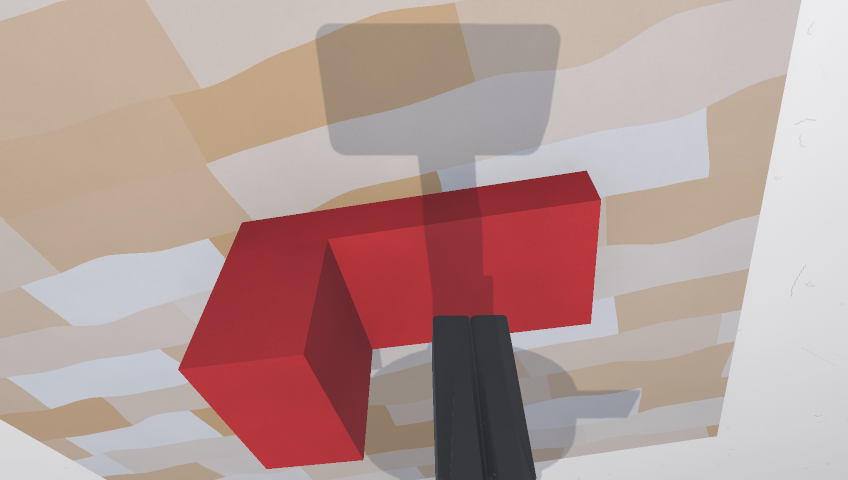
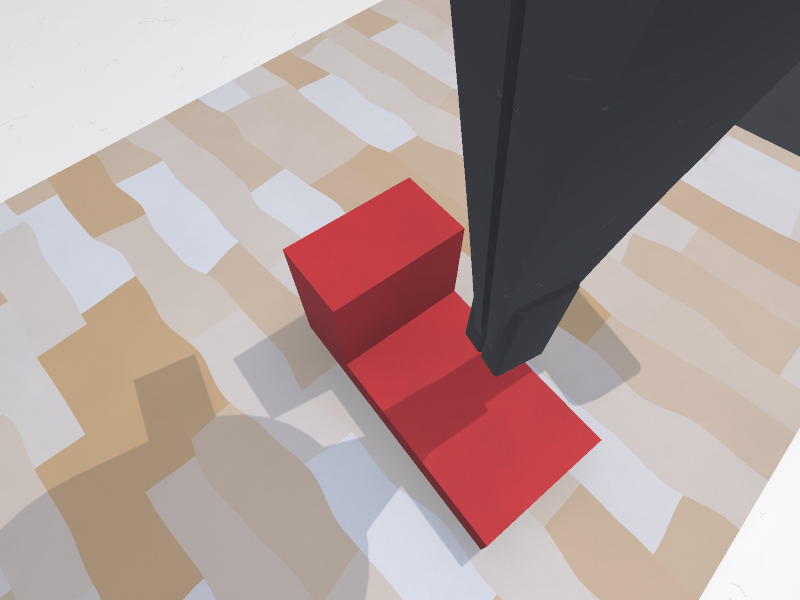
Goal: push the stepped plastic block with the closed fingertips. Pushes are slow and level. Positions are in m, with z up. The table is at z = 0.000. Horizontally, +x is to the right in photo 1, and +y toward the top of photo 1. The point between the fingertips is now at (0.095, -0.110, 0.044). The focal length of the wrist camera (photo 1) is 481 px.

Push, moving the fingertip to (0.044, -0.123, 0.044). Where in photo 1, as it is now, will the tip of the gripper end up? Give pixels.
(275, 369)

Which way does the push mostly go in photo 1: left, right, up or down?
left

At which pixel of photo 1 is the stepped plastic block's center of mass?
(371, 308)

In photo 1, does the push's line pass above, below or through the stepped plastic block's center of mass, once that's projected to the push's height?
Above it

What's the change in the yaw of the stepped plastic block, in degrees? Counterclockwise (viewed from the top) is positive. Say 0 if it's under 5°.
6
